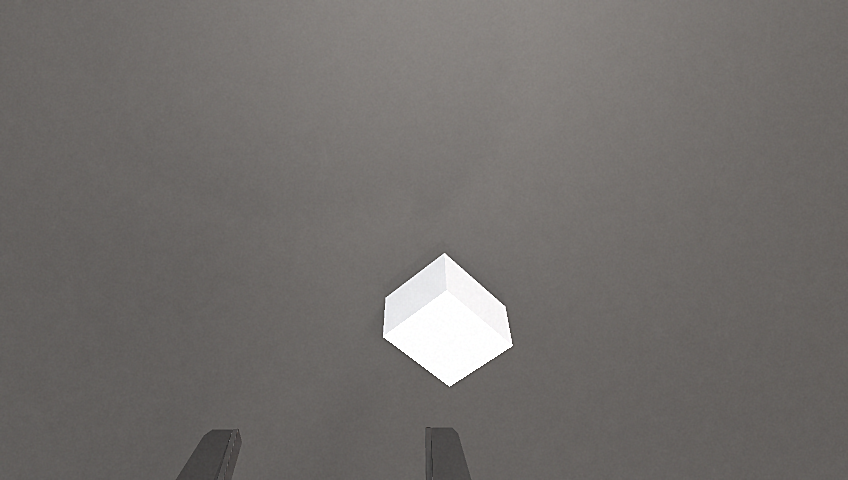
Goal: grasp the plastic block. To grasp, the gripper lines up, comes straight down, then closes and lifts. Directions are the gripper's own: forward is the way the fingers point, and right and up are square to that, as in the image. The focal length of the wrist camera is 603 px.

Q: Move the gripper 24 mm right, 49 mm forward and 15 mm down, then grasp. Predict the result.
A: It's held firmly, and lifts cleanly.

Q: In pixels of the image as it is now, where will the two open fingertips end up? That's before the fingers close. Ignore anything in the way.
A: (381, 322) and (511, 321)
